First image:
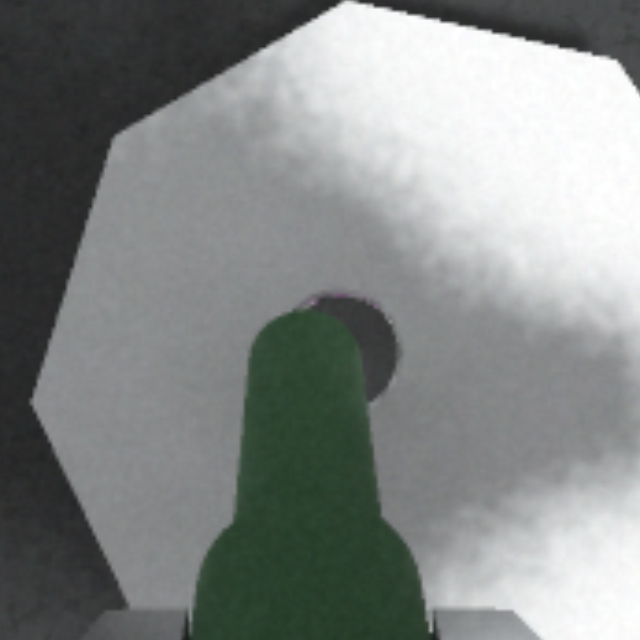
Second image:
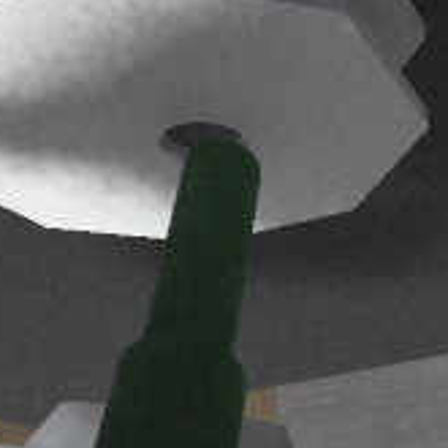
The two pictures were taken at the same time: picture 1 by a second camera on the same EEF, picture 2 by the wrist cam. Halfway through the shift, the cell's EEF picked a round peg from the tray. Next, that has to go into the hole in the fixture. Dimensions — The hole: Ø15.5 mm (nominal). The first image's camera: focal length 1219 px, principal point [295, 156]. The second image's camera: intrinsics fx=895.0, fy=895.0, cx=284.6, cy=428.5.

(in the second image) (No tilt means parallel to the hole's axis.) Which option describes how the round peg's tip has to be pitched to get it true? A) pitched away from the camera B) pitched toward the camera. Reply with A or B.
B
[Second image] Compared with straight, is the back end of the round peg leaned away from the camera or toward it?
Toward the camera
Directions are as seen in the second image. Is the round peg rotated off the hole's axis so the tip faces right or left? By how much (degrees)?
8° right
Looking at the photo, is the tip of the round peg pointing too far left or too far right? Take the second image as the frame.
It's pointing too far right.
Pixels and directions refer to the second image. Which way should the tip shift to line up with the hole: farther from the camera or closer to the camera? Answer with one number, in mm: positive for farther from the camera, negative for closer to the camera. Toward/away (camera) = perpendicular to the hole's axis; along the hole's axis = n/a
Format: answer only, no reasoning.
1.8
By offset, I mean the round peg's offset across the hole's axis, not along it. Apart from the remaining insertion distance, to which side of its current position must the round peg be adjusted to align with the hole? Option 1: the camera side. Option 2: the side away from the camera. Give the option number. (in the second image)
2
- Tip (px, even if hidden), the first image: [304, 361]
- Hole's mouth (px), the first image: [339, 351]
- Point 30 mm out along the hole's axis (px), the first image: [315, 332]
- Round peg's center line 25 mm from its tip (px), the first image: [306, 454]
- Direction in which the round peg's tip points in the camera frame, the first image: [0.00, -0.24, 0.97]
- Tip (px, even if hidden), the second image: [222, 169]
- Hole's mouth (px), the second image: [202, 145]
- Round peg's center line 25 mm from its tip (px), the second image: [205, 261]
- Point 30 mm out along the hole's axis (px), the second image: [202, 296]
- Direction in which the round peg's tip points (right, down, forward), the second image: [0.08, -0.80, 0.60]
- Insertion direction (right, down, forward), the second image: [-0.02, -0.98, 0.17]
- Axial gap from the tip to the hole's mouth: 5.9 mm
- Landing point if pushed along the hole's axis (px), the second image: [222, 140]
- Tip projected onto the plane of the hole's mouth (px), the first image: [309, 364]
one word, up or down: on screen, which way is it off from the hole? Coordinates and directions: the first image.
down
